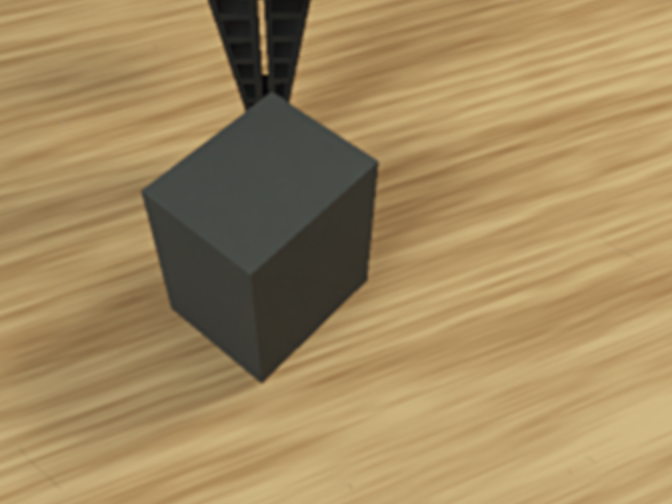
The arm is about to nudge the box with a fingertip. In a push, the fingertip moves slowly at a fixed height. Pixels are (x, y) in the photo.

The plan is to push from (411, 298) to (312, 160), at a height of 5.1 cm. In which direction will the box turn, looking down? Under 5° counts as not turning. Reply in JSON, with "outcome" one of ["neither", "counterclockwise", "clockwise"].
{"outcome": "counterclockwise"}
